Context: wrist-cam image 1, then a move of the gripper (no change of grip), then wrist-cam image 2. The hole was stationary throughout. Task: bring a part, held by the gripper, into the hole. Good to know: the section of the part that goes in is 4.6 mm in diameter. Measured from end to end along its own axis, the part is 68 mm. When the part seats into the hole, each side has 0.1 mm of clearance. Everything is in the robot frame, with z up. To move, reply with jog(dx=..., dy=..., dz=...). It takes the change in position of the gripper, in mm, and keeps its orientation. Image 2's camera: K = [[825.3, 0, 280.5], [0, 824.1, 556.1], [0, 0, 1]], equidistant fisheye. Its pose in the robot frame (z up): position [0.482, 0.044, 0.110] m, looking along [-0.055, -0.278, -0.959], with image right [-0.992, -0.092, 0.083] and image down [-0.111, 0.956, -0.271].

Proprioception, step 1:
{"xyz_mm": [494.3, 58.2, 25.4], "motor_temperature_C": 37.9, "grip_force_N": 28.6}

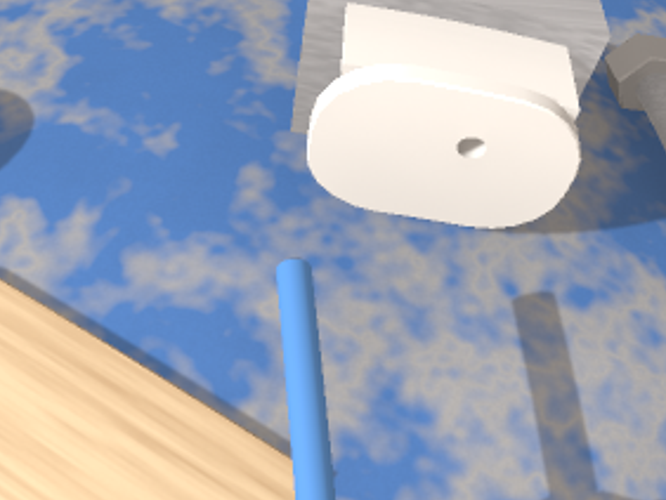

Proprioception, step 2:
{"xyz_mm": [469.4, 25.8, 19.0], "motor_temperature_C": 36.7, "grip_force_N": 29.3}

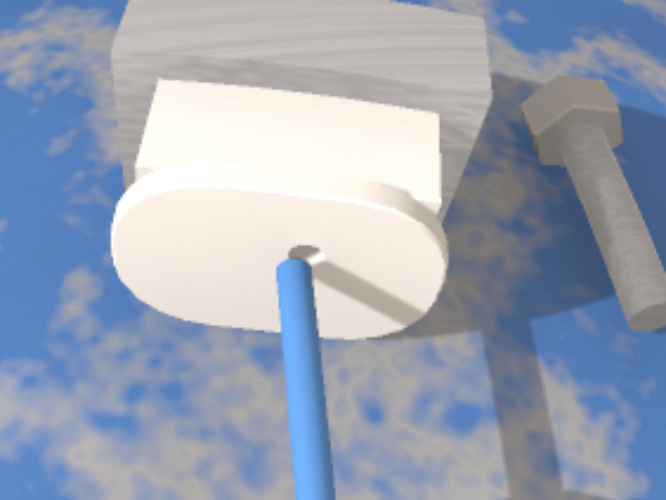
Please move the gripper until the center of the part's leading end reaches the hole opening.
jog(dx=-1.5, dy=-1.7, dz=0.3)
